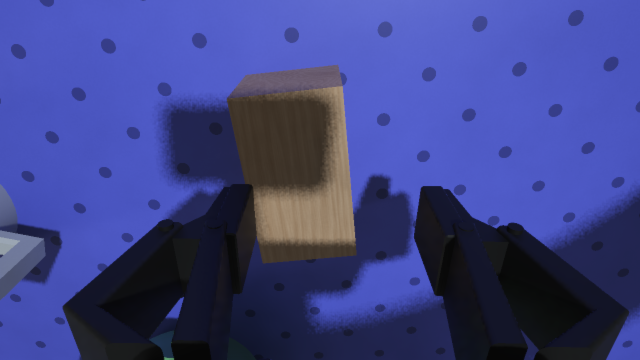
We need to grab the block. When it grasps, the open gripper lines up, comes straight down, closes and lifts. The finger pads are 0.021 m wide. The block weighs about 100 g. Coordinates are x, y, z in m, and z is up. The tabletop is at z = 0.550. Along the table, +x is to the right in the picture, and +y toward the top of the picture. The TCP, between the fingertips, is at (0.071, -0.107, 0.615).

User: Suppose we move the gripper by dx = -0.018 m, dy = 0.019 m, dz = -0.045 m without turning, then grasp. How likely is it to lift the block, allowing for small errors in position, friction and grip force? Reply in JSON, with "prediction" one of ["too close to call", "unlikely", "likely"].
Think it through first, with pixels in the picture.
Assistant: Open fingertips: (228, 126) and (362, 127)
Their height above the table: 0.020 m
Way in: clear.
The fingers overlap it by 0.024 m from their tips.
Width at the pads: 0.048 m
Once gripped, the pads press on it about 5° from head-on.
Weight: about 100 g
Center of mass: (300, 163), 0.018 m horizontally from the middle of where it's gripped
The pads can hold that.
Answer: {"prediction": "likely"}
